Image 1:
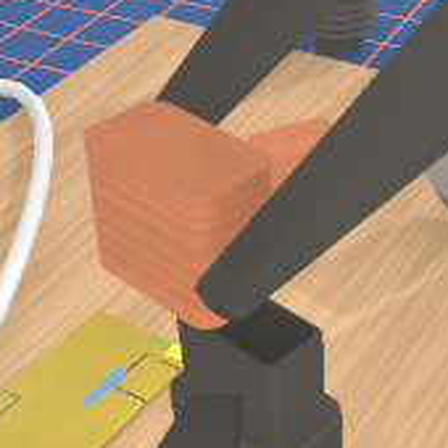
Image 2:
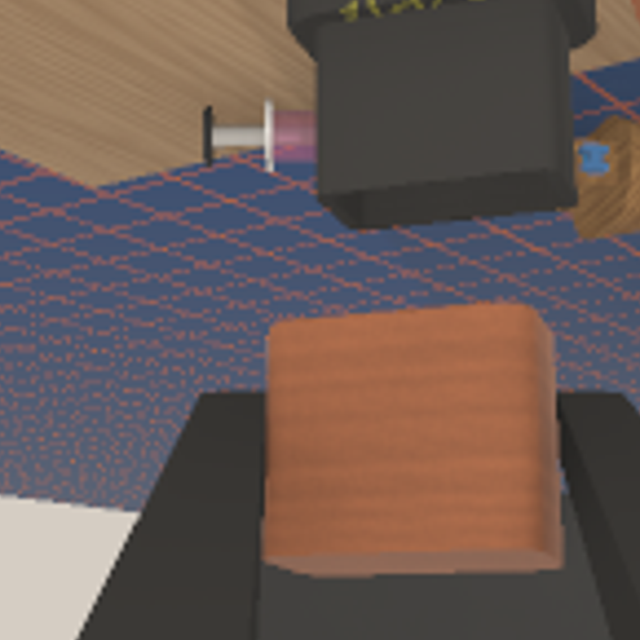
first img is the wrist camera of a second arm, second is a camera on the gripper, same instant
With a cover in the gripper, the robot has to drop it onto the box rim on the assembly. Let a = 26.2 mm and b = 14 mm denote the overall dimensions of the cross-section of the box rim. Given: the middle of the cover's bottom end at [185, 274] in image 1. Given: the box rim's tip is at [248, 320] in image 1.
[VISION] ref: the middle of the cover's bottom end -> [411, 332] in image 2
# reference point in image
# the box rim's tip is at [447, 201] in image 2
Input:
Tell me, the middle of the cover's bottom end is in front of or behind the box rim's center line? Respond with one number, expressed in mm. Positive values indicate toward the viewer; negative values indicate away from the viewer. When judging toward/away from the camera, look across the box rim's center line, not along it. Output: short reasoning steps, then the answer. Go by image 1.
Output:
Image 1: leading end at [185, 274], box rim at [248, 320]
Image 2: leading end at [411, 332], box rim at [447, 201]
Let g be the gap along the axis, d the offset away from image 1's camera, and s the offset to the right in image 1
s ≈ -10.2 mm
In image 1 it looks 8.8 mm out along the axis: 0.75 g + 0.66 d + 0.02 s = 8.8
In image 2 it looks 14.4 mm out along the axis: 0.95 g - 0.14 d - 0.28 s = 14.4
Solving: g = 12.1 mm, d = -0.1 mm
So: 0.1

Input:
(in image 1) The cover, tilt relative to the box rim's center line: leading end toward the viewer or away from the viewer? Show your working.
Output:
Leading end at [185, 274]
20 mm back along its center line: [178, 175]
If it were straight, that would be at [173, 178]
The difference has a component of 2.2 px away from the viewer
At about 3.44 px/mm, that's 2.2 / 3.44 = 0.6 mm
Its back end leans asin(0.6 / 20) = 2° that way, so its leading end points toward the viewer
So: Toward

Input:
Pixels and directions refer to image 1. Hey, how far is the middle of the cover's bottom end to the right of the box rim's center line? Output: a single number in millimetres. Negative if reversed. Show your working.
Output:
Leading end at [185, 274], box rim at [248, 320]
Gap along the axis ≈ 12.1 mm
Pushed straight on, it lands at [191, 326]
Its miss has a component of 57.0 px to the left
Scale that way ≈ 5.58 px/mm
Offset = 57.0 / 5.58 = 10.2 mm
So: -10.2

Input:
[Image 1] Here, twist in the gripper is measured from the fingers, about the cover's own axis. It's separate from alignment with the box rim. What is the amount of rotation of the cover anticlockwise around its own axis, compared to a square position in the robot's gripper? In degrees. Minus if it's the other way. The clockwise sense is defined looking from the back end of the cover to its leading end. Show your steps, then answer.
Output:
Across its leading end, its midline runs from [145, 297] to [222, 253]
Square in the fingers, that would run from [136, 288] to [231, 260]
So it's rolled about 19° anticlockwise
So: 19
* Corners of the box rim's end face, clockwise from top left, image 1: [170, 308], [225, 272], [328, 332], [273, 374]
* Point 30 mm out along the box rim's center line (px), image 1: [237, 182]
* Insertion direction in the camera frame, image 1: [0.01, 0.77, 0.64]
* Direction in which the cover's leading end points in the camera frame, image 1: [-0.03, 0.79, 0.61]
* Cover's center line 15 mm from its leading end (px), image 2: [413, 465]
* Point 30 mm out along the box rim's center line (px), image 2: [456, 481]
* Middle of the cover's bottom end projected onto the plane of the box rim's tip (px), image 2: [409, 228]
